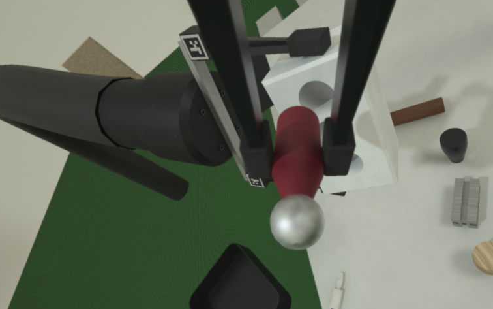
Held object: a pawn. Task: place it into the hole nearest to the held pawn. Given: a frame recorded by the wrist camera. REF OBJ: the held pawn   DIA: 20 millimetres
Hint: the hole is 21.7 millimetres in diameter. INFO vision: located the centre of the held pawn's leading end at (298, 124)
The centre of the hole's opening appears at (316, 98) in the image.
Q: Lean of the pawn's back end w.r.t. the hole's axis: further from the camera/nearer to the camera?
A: nearer
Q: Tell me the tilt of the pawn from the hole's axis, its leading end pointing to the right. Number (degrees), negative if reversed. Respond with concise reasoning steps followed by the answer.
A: Leading end at (298, 124)
50 mm back along its center line: (297, 204)
If it were straight, that would be at (264, 203)
The difference has a component of 31.2 px to the right
At about 2.88 px/mm, that's 31.2 / 2.88 = 10.8 mm
Its back end leans asin(10.8 / 50) = 12° that way, so its leading end points to the left
=> -12
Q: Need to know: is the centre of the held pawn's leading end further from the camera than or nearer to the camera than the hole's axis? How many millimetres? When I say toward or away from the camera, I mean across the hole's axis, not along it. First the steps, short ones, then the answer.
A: Leading end at (298, 124), hole at (316, 98)
Gap along the axis ≈ 35.4 mm
Pushed straight in, it lands at (313, 88)
Its miss has a component of 7.7 px nearer to the camera
Scale that way ≈ 1.61 px/mm
Offset = 7.7 / 1.61 = 4.8 mm
=> 4.8 mm nearer
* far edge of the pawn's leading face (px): (292, 139)
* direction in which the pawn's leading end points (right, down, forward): [0.00, -0.69, 0.72]
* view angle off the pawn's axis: 33°
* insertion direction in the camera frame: [0.24, -0.69, 0.68]
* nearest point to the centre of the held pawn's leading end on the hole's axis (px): (302, 135)
